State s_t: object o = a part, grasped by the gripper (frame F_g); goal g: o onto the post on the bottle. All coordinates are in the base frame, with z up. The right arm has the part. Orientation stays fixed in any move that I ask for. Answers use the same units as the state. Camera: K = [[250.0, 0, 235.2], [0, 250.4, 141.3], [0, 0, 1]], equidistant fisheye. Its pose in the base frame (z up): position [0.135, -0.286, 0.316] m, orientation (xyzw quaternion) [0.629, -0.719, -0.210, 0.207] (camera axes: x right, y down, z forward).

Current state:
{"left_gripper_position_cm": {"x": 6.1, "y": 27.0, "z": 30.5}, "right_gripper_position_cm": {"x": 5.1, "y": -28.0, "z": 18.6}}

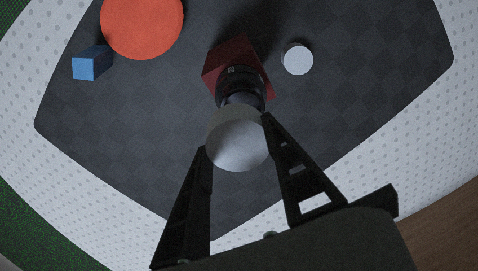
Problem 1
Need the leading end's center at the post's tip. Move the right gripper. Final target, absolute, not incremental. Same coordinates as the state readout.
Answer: {"x": 5.0, "y": -28.5, "z": 15.6}
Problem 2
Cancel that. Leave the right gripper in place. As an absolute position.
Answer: {"x": 5.1, "y": -28.0, "z": 18.6}
